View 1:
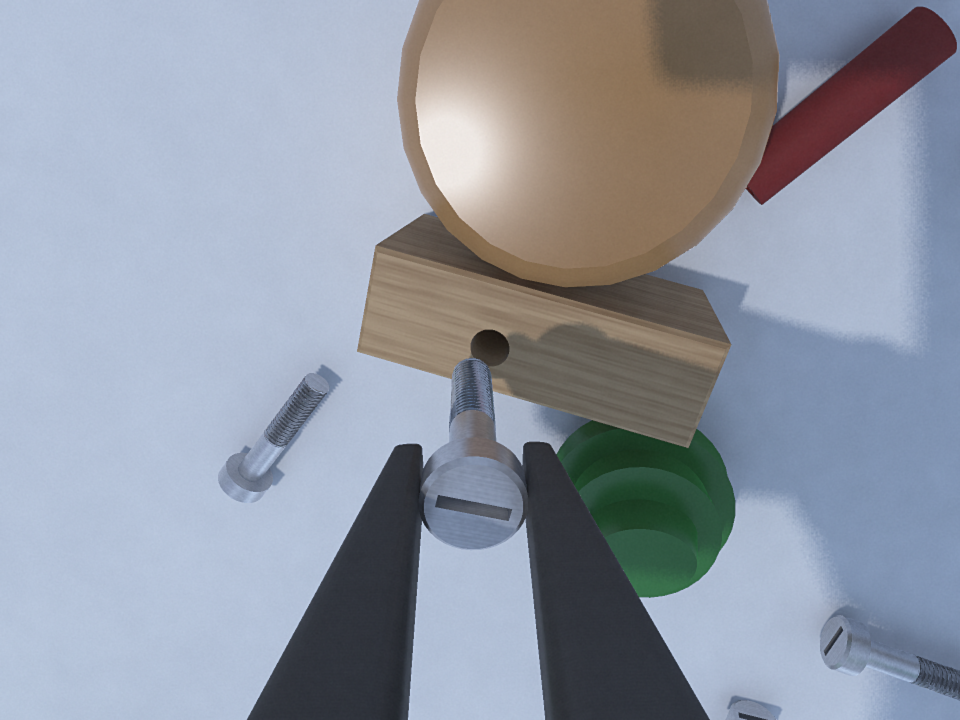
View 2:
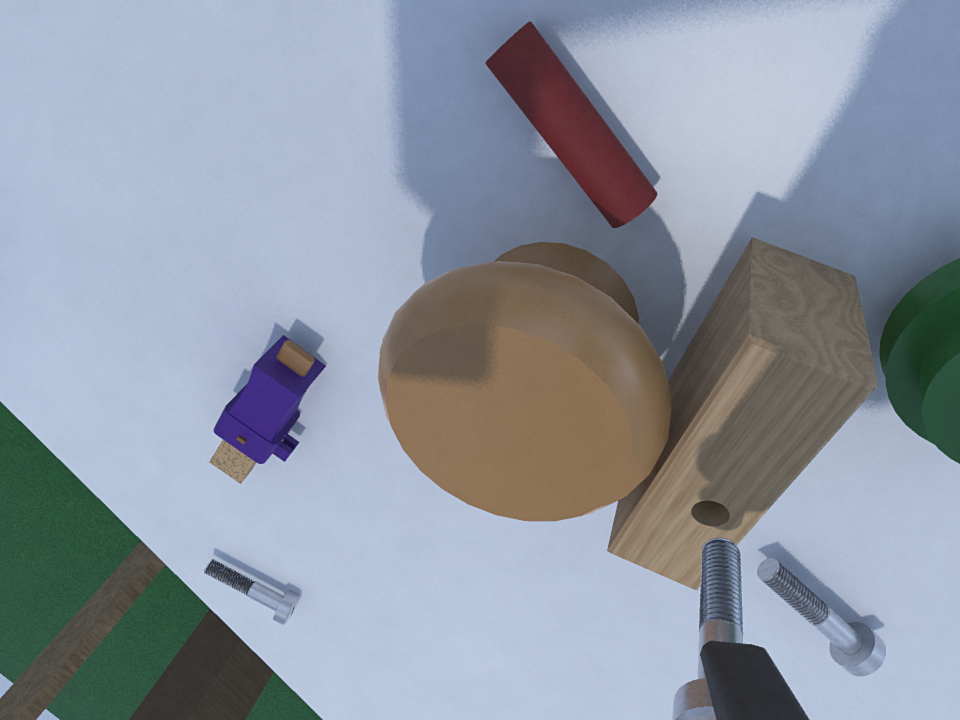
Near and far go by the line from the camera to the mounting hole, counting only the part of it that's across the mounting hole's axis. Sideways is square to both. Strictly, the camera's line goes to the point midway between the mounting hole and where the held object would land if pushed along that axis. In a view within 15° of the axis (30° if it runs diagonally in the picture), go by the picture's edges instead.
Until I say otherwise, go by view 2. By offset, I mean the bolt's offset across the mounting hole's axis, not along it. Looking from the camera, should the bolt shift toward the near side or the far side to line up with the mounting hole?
Near side
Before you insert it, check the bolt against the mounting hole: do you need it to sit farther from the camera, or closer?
Closer
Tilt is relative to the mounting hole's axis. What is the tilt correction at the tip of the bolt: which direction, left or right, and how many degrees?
Right, 2.0°
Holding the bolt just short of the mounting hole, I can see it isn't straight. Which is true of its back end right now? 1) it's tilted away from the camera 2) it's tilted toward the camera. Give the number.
2
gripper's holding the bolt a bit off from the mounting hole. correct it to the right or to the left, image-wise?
to the left
